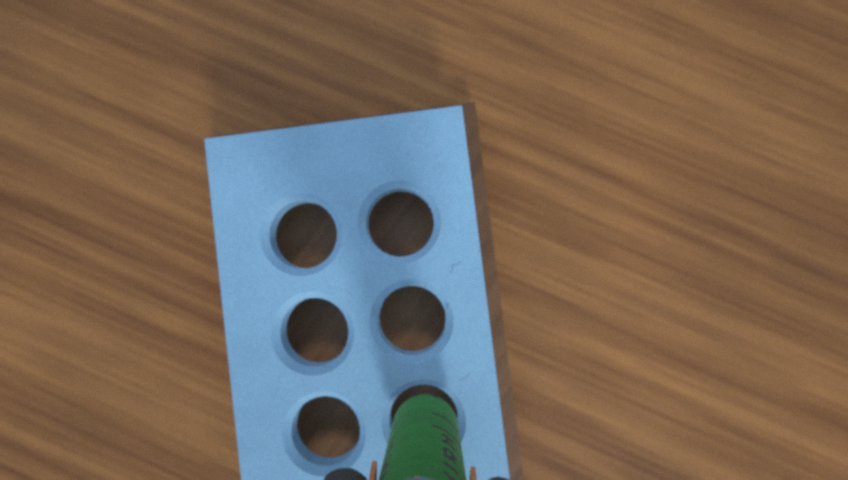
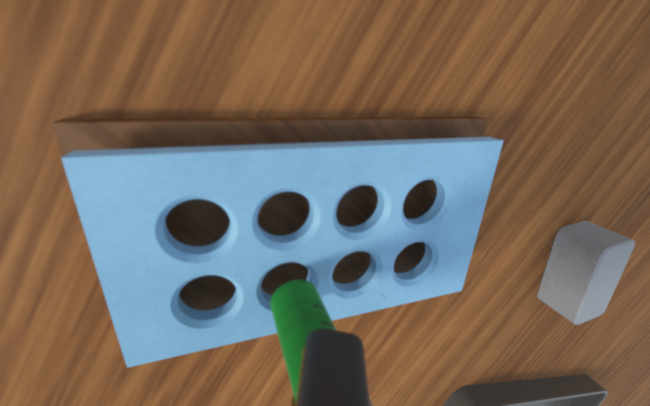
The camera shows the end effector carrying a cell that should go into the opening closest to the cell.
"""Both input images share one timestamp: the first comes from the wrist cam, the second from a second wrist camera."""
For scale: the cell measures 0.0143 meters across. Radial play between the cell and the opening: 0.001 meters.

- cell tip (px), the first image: (425, 426)
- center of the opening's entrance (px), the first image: (423, 422)
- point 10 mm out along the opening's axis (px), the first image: (422, 440)
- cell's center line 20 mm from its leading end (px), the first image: (423, 471)
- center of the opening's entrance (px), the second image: (288, 287)
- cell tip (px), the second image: (294, 298)
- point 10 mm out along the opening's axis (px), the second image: (296, 309)
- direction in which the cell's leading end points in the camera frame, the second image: [-0.33, -0.39, 0.86]
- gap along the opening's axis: 0.0048 m
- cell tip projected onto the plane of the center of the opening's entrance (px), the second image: (290, 288)
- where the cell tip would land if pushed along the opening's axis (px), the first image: (425, 418)
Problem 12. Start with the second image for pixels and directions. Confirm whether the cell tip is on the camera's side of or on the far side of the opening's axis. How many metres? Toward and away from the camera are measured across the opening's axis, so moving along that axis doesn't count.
far side, 0.0007 m
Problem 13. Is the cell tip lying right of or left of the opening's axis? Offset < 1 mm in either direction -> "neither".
neither
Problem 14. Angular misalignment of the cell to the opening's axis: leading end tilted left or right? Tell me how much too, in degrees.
0°
